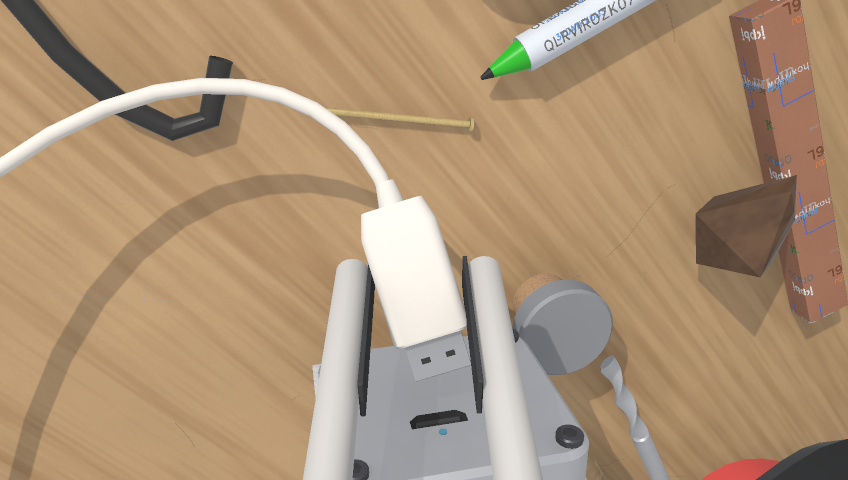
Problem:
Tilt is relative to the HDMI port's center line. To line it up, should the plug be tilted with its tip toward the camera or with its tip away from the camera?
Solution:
Tilt it 25° with its tip away from the camera.

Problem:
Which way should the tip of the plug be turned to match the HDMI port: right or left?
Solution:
Left

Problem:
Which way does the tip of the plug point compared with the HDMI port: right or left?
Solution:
Right

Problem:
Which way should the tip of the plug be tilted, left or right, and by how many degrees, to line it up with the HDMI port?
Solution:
Left, 17 degrees

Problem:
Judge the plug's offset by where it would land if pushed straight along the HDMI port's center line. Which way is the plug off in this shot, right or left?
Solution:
It's off to the right.

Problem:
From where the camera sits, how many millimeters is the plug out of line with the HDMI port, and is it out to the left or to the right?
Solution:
2 mm, to the right
